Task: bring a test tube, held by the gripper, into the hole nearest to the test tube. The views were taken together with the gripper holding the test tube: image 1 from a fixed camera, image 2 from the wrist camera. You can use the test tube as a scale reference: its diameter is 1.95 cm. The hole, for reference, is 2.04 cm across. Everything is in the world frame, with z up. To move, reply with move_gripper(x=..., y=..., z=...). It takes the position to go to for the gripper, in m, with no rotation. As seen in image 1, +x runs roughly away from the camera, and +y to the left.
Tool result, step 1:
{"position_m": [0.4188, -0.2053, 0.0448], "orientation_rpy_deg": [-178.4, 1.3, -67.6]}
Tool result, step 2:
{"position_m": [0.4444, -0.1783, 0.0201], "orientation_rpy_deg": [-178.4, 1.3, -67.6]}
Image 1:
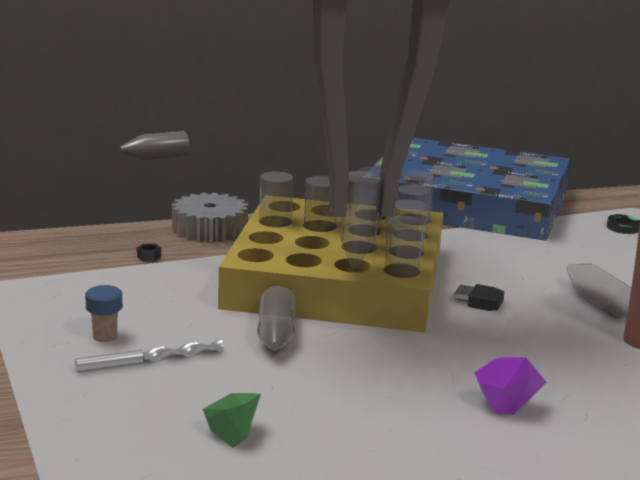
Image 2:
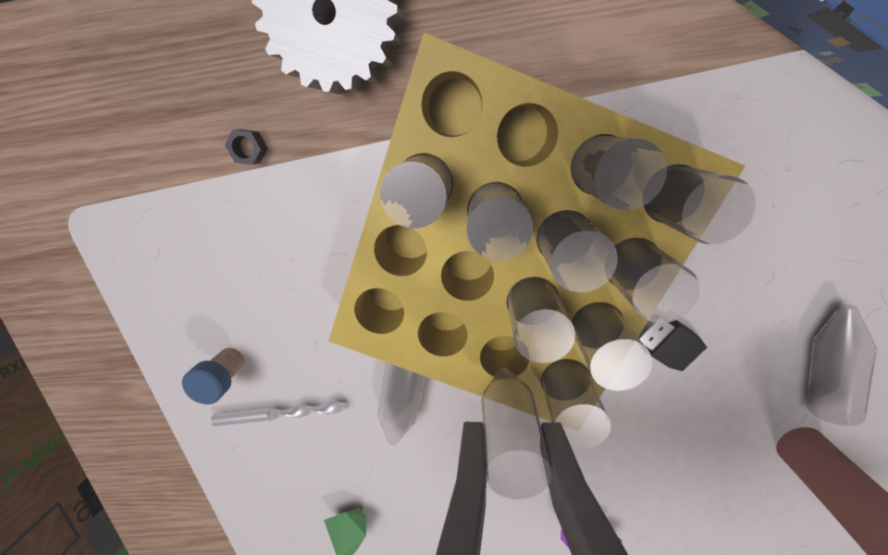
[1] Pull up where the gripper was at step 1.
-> [0.4188, -0.2053, 0.0448]
